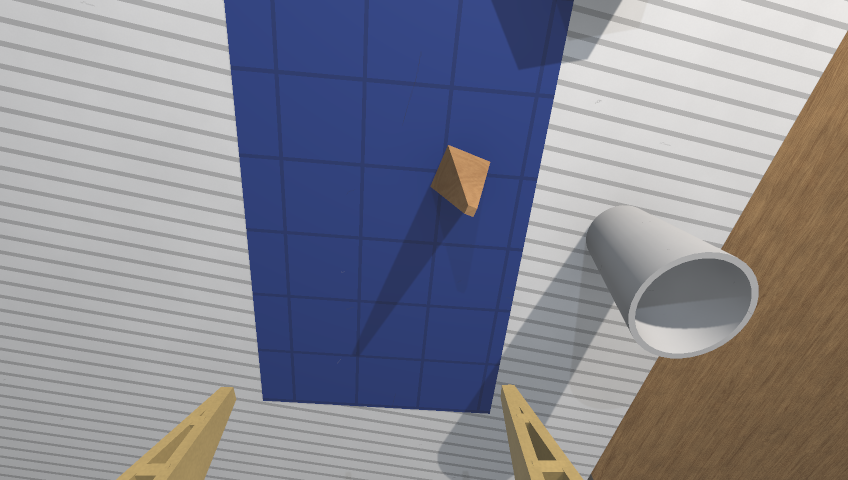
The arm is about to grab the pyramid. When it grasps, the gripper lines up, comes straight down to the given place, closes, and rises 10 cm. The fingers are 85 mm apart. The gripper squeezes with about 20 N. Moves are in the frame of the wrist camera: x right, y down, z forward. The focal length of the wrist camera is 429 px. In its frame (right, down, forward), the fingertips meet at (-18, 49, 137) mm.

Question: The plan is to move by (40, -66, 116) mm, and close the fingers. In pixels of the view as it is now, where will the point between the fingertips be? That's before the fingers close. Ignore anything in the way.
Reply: (462, 209)

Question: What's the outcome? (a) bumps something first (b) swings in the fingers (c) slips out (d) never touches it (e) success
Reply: c

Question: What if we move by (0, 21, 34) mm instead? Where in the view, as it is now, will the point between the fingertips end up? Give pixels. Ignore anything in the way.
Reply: (379, 415)

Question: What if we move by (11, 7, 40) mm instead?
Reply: (407, 375)

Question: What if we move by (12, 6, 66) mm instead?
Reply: (412, 354)

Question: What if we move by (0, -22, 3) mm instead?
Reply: (369, 322)
